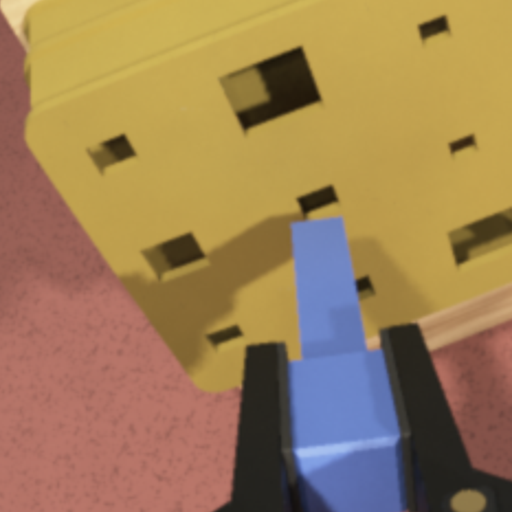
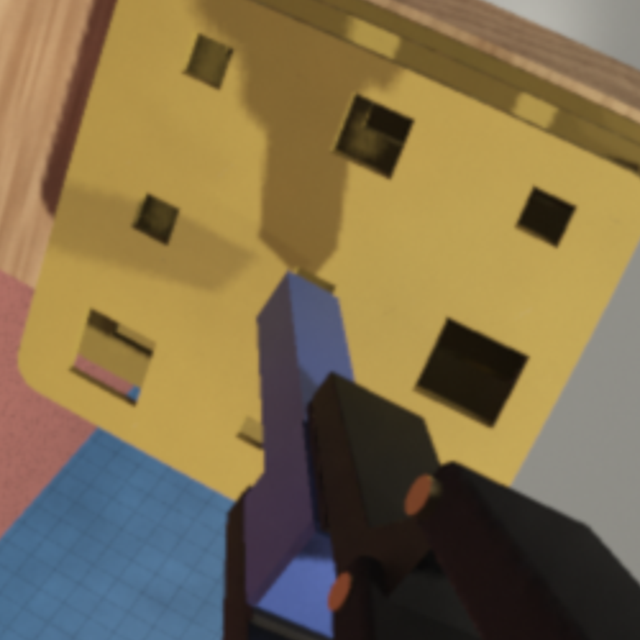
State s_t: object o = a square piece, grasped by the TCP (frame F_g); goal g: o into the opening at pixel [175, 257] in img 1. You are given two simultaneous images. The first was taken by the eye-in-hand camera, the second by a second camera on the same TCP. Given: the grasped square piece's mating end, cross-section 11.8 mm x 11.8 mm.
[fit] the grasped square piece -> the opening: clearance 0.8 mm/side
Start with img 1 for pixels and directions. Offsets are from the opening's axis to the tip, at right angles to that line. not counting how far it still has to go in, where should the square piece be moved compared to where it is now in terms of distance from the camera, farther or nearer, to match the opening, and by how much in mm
farther, 6.1 mm
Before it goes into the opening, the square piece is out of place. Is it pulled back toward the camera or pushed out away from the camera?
Pulled back
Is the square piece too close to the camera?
Yes.
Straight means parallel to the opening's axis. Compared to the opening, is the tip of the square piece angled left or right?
Right.
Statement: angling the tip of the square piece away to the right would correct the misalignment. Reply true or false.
false
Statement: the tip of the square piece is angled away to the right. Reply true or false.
true
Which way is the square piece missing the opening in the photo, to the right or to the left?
It's missing it to the right.
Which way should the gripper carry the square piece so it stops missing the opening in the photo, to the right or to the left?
It should carry it to the left.
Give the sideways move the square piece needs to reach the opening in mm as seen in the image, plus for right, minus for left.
-34.1 mm
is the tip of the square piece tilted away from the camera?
yes
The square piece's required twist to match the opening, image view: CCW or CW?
CCW
